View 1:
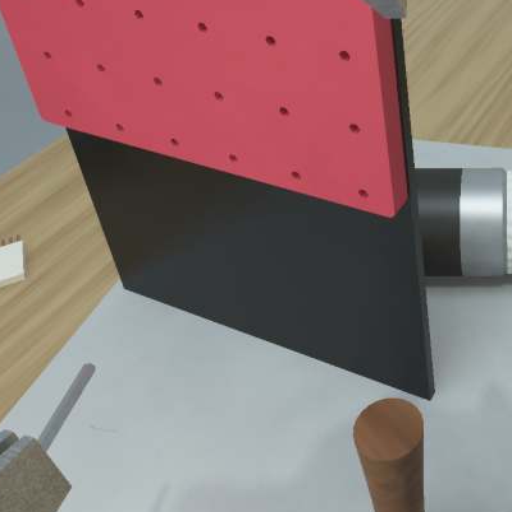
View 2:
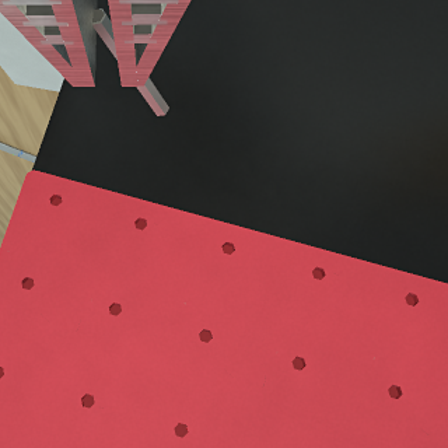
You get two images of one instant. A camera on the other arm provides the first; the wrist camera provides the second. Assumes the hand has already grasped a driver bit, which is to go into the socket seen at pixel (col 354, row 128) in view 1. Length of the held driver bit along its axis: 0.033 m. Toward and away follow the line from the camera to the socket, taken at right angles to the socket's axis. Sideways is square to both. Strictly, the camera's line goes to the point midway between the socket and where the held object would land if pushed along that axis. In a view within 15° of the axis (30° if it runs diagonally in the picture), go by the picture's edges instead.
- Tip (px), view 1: [90, 366]
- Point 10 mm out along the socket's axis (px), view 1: [336, 146]
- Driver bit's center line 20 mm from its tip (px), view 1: [46, 438]
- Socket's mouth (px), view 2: [27, 283]
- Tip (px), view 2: [161, 109]
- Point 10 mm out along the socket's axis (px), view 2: [21, 276]
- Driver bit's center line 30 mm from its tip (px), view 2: [102, 25]
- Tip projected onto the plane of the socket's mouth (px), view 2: [162, 217]
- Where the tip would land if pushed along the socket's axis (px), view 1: [284, 180]

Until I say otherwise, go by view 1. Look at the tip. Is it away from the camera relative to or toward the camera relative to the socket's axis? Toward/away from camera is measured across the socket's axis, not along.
Away

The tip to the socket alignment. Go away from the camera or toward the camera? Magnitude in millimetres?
Toward, 42.6 mm

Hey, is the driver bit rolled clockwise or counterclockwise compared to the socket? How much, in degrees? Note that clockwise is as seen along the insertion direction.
Unclear from this view: probably between 8° clockwise and 21° counterclockwise. I'd look again from closer, or from another side.

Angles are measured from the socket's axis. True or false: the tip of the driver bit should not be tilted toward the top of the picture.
True

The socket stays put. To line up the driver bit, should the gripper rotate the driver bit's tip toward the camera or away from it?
Rotate the tip 13° toward the camera.

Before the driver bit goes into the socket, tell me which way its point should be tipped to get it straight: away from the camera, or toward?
Toward

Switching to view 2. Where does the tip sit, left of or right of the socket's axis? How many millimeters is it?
Right, 38.4 mm

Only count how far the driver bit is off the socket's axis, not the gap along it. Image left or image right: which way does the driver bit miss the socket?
Image right

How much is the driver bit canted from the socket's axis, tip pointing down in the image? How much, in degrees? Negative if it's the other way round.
6

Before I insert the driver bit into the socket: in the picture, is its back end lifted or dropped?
Lifted

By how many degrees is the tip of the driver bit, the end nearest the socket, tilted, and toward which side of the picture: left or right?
18° to the right

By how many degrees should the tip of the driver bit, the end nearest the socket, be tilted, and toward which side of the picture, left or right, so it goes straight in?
18° to the left
